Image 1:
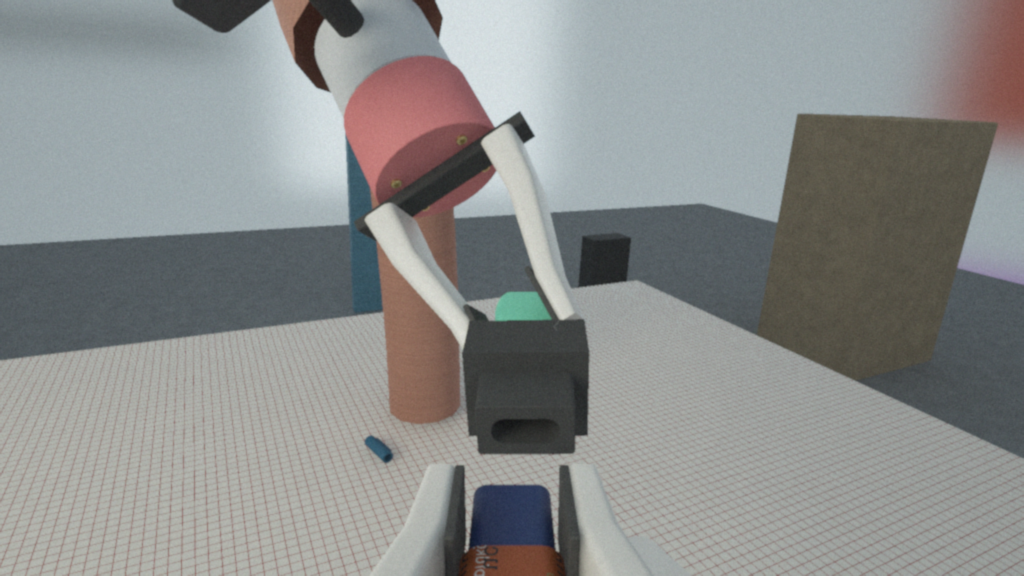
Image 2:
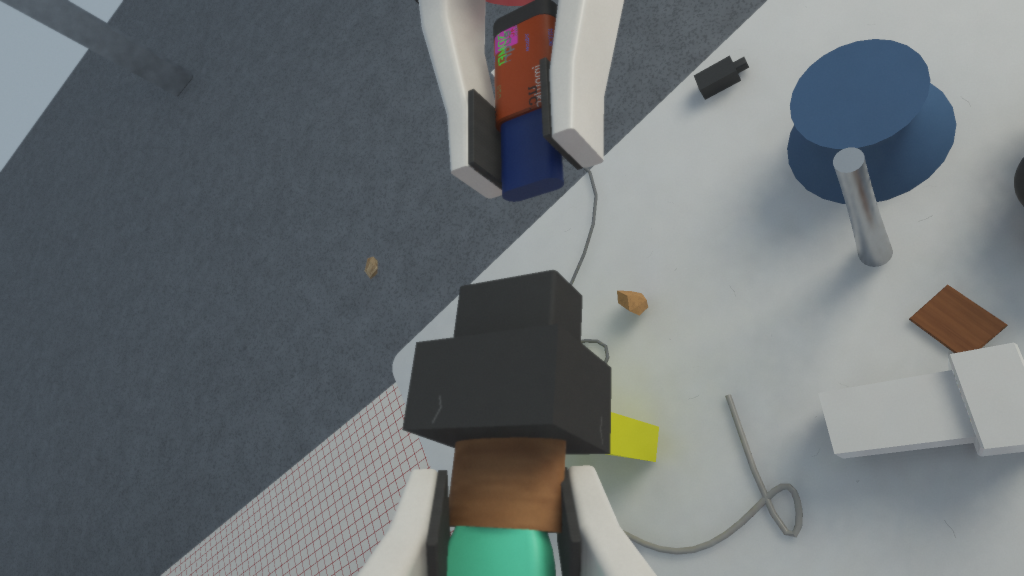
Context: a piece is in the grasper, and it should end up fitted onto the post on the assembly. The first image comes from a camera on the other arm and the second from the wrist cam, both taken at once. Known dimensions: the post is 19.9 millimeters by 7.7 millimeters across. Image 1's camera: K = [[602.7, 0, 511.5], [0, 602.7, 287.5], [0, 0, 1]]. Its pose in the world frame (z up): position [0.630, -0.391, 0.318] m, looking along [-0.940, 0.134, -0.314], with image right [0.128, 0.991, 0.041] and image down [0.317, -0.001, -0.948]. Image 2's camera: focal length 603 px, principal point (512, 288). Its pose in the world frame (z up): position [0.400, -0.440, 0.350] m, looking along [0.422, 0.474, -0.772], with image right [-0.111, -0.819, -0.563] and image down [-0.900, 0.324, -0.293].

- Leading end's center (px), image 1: (525, 431)
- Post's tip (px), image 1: (511, 497)
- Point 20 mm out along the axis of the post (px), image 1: (511, 454)
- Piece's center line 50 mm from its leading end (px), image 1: (528, 348)
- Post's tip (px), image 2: (532, 190)
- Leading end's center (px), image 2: (521, 291)
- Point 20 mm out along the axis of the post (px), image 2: (534, 252)
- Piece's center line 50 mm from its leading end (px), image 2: (505, 475)
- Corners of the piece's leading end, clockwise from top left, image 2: (458, 285), (555, 268), (584, 296), (492, 310)
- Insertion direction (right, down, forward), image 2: [-0.02, -0.94, 0.33]
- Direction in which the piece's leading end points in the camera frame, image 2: [0.08, -0.90, 0.42]
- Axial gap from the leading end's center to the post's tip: 31 mm
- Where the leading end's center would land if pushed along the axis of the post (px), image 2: (518, 192)
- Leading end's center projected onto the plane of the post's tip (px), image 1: (528, 492)
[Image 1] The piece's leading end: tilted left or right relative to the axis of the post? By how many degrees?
Left, 2°
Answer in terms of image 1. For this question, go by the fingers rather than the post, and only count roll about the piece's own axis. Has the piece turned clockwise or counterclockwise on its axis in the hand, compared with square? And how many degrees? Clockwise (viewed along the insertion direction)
Counterclockwise, 30°
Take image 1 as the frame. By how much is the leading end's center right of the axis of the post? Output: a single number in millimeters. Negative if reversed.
4
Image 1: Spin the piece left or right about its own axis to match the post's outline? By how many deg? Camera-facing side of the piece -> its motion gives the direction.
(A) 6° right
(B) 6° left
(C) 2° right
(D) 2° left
C
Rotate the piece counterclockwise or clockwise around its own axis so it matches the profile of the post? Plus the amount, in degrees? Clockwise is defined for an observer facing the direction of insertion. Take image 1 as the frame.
Counterclockwise, 2°
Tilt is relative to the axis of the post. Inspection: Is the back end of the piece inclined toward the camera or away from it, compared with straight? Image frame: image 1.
The back end is inclined 8° toward the camera.
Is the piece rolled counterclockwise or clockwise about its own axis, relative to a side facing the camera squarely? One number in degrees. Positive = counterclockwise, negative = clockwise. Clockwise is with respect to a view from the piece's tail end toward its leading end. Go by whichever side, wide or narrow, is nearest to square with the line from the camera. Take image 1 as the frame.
-3
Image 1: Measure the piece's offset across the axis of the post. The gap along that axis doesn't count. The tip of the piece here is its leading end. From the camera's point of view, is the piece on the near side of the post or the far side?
The near side.
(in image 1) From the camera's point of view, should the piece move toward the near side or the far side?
Toward the far side.
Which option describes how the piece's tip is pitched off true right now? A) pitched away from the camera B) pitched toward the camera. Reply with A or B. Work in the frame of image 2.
A
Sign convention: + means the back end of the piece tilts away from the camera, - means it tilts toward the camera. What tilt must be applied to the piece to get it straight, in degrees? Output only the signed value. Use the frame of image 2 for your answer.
+6
